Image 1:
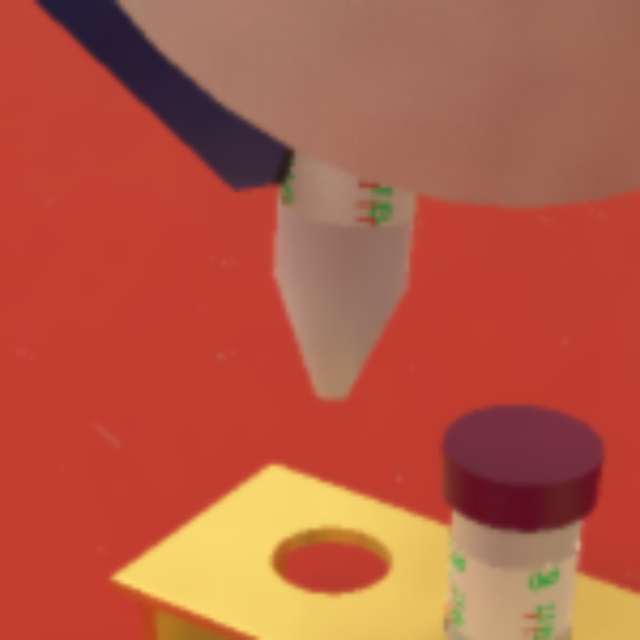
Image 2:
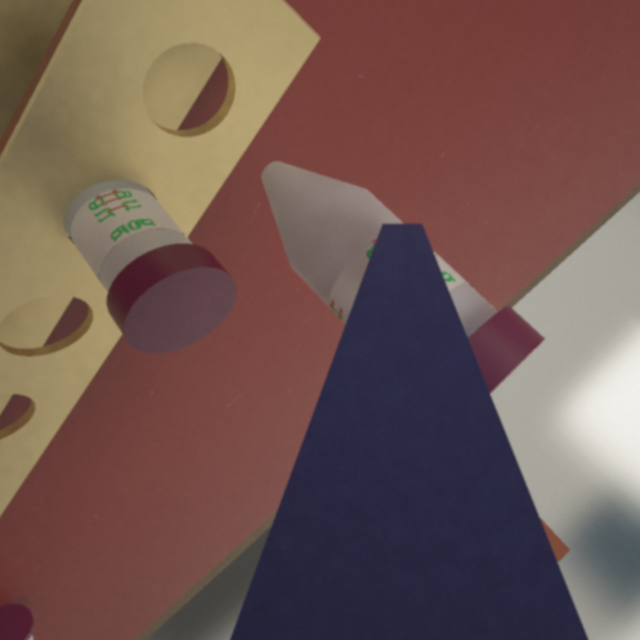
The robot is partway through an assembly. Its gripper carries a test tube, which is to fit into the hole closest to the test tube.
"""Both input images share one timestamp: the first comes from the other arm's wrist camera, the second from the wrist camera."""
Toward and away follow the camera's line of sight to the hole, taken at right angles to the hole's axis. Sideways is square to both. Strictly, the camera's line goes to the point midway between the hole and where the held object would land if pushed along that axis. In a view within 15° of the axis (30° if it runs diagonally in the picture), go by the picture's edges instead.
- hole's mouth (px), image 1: [331, 560]
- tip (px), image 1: [331, 393]
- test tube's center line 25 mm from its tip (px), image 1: [345, 214]
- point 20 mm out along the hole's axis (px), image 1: [331, 443]
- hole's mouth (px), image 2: [191, 93]
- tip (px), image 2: [272, 172]
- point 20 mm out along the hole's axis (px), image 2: [246, 148]
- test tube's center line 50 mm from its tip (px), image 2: [476, 373]
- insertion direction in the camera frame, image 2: [-0.65, -0.67, 0.35]
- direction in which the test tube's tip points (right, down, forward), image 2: [-0.69, -0.69, 0.24]
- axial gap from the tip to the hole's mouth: 27.9 mm
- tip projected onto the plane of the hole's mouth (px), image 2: [192, 92]
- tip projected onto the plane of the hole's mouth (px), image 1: [331, 559]
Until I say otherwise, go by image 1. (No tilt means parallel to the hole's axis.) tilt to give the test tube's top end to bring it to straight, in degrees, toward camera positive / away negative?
+5°
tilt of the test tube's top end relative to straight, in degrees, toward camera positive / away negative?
-5°
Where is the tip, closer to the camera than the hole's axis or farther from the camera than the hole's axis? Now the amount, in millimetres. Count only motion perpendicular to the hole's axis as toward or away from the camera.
farther, 0.2 mm
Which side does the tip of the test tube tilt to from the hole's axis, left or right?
left
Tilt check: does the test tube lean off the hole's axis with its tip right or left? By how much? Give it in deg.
left, 5°
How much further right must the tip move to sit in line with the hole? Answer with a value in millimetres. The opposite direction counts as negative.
0.0
